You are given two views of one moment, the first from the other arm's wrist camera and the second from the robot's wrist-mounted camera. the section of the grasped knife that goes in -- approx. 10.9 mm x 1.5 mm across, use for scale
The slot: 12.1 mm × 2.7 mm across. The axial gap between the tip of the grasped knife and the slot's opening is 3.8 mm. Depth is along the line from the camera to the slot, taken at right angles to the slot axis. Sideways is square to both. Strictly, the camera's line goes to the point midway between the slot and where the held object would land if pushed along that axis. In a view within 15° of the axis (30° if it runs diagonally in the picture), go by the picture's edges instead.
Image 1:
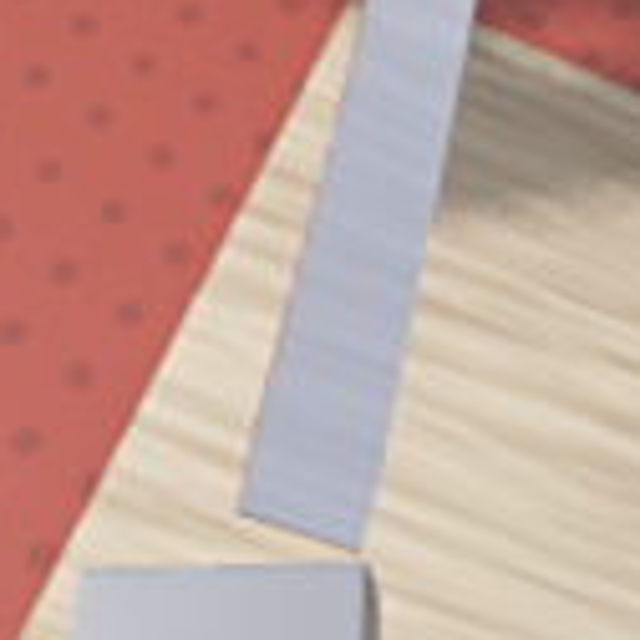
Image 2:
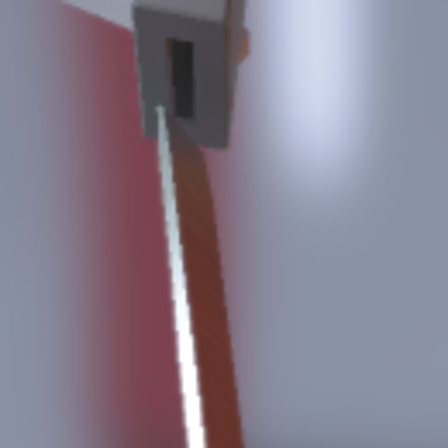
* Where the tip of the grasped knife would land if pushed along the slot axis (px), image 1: [296, 581]
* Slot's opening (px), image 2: [182, 83]
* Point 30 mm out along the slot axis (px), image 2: [156, 257]
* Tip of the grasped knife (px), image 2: [181, 131]
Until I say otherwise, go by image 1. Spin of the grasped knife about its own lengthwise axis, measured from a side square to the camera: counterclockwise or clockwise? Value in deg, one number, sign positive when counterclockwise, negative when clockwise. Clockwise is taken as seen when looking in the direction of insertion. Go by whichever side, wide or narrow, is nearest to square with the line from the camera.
17.1
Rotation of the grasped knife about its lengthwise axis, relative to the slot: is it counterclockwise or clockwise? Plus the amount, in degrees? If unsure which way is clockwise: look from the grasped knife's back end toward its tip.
Counterclockwise, 28.4°
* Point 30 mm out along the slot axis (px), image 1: [264, 231]
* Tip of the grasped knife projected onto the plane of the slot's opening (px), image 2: [184, 111]
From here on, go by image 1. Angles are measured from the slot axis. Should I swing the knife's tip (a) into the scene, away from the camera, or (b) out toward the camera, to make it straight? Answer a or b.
a
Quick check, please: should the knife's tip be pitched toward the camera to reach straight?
No
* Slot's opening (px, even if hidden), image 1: [237, 583]
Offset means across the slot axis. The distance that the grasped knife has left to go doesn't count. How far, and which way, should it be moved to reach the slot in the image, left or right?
4.4 mm left
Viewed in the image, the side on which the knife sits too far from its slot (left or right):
Right
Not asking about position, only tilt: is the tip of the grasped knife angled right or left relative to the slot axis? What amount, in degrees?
Left, 9.1°
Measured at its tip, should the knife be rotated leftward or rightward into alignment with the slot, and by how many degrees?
Rightward, 9.1°
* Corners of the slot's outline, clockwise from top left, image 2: [169, 41], [191, 45], [195, 122], [174, 119]
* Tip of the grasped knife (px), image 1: [299, 532]
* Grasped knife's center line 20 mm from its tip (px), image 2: [196, 259]
